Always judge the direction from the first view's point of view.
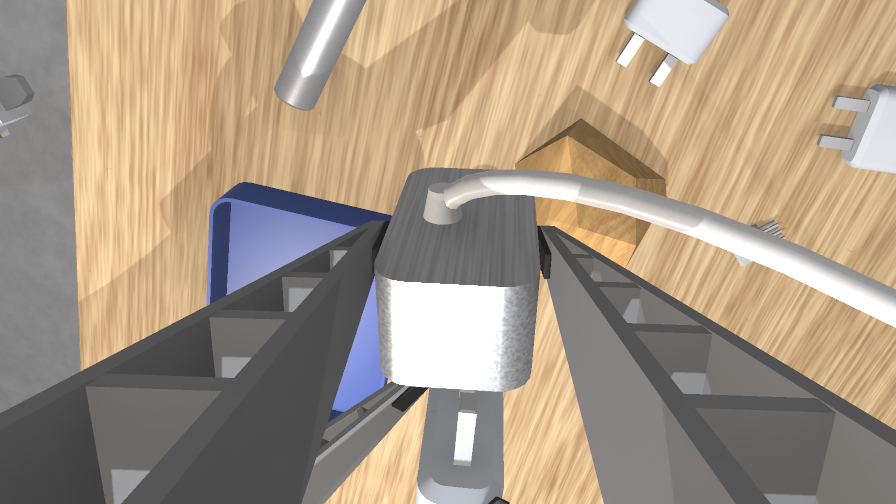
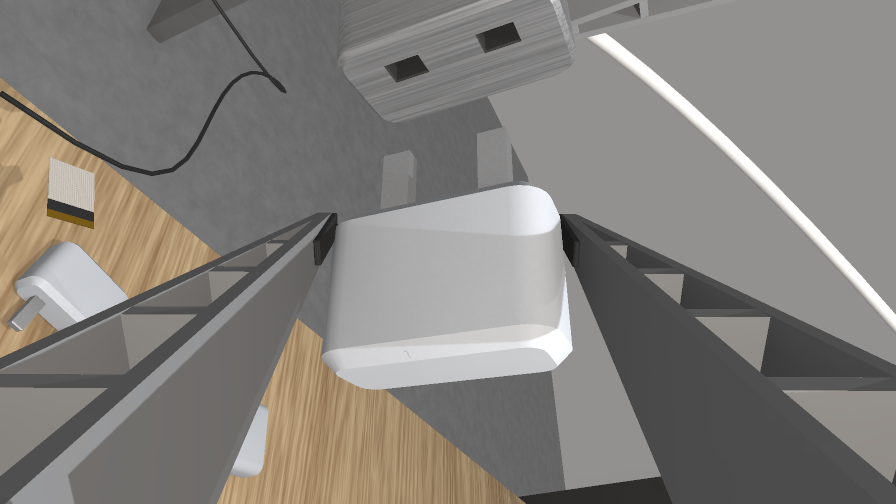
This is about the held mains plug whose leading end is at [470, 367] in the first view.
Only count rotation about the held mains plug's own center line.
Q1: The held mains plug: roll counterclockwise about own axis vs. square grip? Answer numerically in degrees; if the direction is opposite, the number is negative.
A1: -22
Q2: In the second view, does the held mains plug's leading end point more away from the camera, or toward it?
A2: Away
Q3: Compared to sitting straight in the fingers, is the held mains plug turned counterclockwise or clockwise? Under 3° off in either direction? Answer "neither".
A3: Clockwise
